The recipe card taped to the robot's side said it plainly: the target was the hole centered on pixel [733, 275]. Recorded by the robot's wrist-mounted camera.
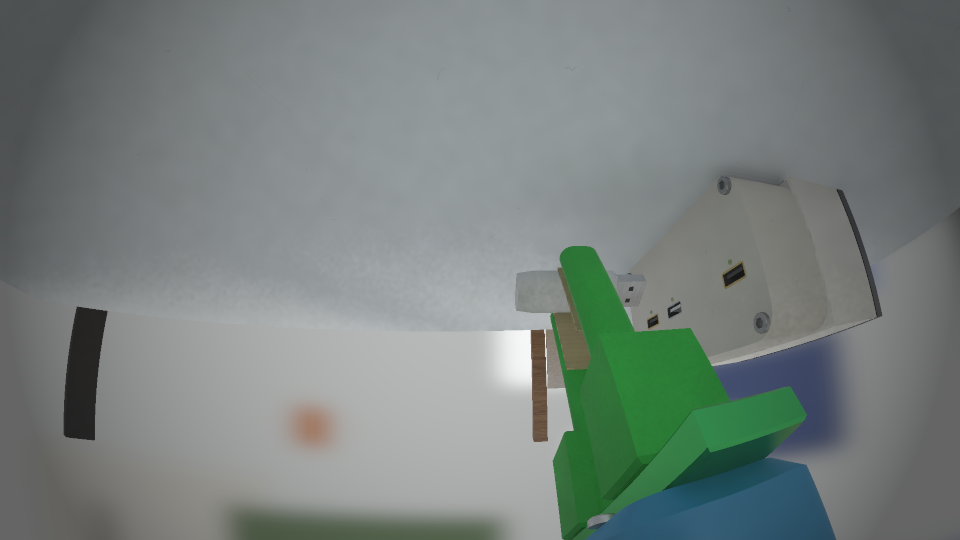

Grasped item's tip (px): (640, 290)
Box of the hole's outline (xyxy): [722, 262, 745, 287]
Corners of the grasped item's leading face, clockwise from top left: (642, 273), (647, 281), (638, 306), (634, 299)
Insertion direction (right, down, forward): [1.00, 0.00, 0.00]
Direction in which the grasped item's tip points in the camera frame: [1.00, 0.00, 0.00]
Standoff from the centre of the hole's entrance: 31 mm
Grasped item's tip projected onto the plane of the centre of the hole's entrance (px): (705, 289)
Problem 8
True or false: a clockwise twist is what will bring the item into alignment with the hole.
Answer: True
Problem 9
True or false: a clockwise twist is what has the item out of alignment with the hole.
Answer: False
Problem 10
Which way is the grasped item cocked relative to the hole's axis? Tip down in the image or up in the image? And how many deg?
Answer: 0 degrees
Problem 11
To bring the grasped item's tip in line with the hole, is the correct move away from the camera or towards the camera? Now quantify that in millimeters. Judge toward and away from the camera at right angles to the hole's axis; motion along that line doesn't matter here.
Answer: Towards, 18 mm
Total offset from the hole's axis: 19 mm
